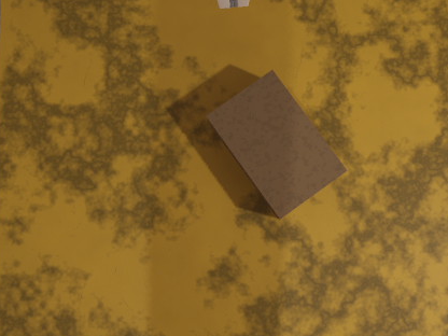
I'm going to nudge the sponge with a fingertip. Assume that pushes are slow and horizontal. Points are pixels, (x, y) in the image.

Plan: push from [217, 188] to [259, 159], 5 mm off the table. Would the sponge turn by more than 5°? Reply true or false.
false

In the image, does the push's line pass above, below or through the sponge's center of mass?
Through it

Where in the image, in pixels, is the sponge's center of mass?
[274, 146]

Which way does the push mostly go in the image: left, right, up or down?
right
